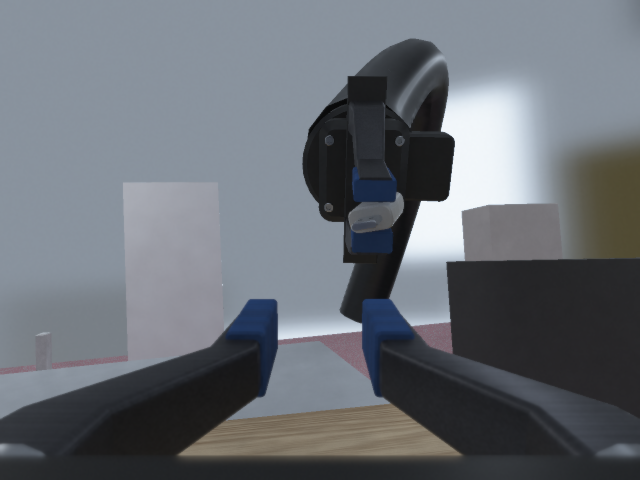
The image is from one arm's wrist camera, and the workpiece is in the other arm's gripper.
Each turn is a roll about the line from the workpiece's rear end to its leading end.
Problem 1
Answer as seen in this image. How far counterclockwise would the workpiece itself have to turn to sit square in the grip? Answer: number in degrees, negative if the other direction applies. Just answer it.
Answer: -16

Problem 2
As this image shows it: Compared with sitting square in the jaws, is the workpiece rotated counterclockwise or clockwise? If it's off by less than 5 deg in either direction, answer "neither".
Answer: counterclockwise

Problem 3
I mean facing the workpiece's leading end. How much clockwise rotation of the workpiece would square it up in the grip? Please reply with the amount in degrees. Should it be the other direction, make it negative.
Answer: 16
